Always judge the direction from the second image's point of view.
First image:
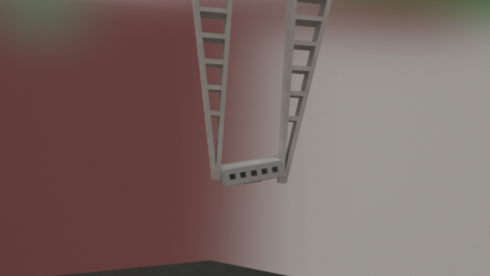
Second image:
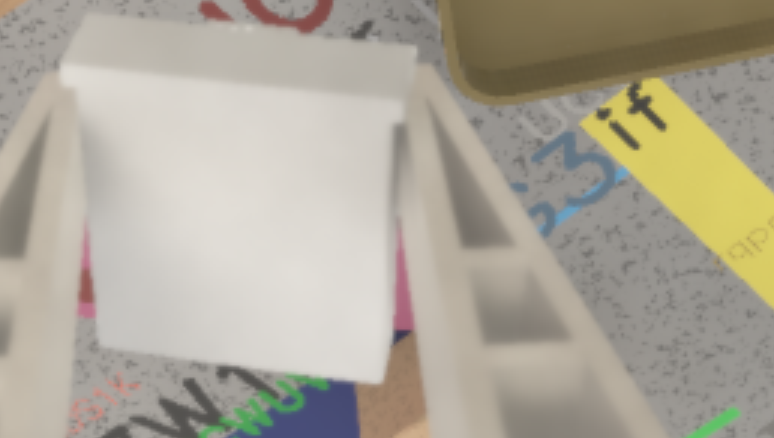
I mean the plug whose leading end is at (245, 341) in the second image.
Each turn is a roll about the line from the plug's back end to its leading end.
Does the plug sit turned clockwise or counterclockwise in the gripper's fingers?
clockwise
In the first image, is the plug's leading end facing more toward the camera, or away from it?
toward
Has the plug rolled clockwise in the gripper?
yes
